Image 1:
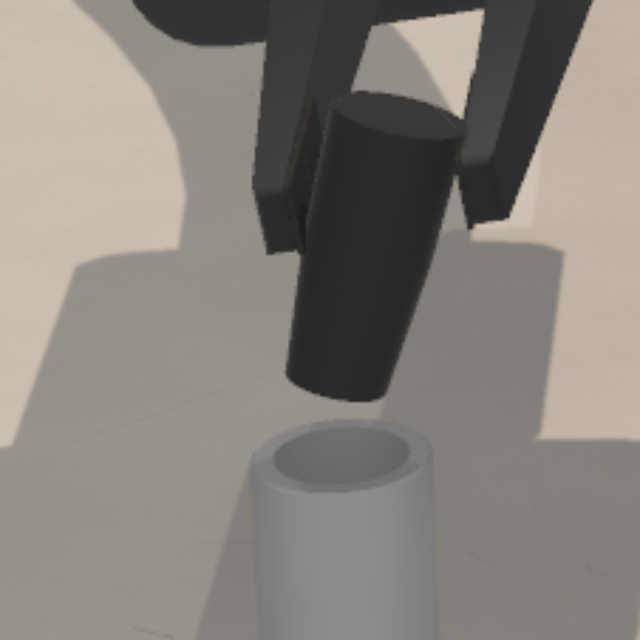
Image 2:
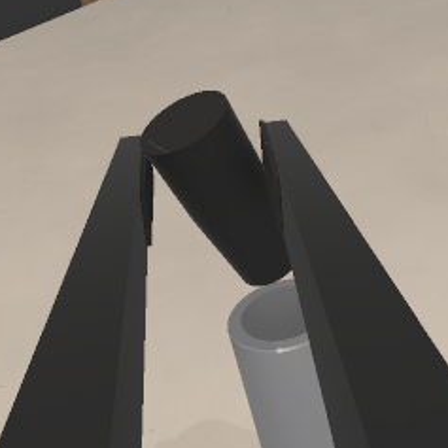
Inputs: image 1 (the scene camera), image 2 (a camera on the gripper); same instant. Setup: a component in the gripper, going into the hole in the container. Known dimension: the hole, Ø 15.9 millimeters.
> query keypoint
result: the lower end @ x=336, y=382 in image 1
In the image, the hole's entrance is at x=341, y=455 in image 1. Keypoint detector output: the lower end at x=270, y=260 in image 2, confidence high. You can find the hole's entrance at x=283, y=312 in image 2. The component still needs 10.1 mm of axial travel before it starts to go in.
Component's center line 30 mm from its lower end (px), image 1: x=394, y=138
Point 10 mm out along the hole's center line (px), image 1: x=338, y=376
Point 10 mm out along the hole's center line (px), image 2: x=272, y=266
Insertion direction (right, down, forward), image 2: [0.20, 0.89, 0.40]
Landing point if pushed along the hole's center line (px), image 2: x=282, y=306
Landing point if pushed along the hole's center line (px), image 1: x=339, y=462
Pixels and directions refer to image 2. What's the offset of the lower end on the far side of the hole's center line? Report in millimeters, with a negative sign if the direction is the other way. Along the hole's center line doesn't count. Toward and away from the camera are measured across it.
1.9
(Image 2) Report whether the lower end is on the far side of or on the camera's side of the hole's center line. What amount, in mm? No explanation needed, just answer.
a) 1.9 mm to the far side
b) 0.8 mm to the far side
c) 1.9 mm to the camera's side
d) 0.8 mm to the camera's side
a
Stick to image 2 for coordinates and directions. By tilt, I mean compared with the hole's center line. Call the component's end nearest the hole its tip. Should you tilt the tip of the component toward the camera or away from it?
toward
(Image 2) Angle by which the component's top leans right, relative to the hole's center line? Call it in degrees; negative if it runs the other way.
-14
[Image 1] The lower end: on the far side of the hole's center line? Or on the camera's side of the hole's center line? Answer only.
Camera's side
